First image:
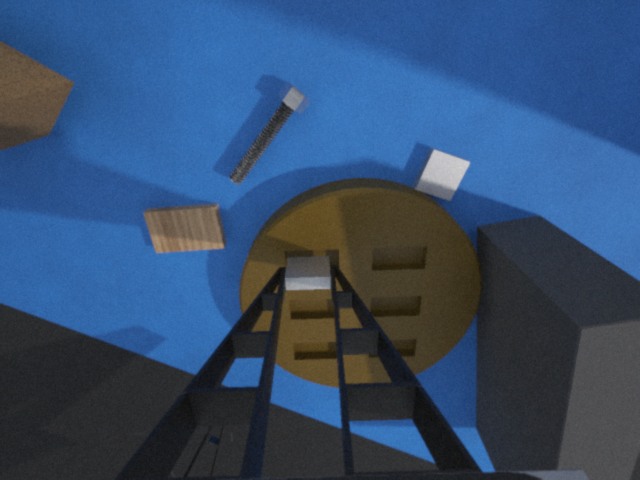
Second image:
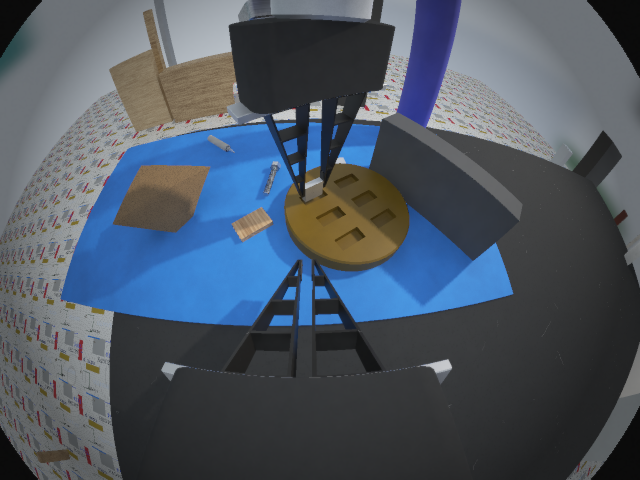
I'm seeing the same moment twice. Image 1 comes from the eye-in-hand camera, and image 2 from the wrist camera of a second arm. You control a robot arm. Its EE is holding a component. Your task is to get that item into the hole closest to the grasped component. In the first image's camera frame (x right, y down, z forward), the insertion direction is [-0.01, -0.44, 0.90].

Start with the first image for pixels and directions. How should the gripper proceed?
It's lined up and straight, so guide it straight in.
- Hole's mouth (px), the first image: [312, 261]
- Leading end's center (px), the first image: [308, 262]
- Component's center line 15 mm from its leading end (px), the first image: [308, 276]
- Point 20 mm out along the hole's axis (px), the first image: [311, 281]
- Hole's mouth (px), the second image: [313, 196]
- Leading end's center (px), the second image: [312, 196]
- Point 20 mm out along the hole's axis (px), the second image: [314, 183]
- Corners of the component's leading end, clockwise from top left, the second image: [301, 198], [318, 190], [322, 194], [305, 202]
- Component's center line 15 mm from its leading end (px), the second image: [312, 187]
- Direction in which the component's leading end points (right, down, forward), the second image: [-0.04, 0.50, 0.87]
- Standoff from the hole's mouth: 1.1 mm
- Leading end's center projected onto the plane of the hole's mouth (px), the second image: [312, 196]
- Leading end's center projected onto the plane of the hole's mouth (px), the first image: [308, 261]
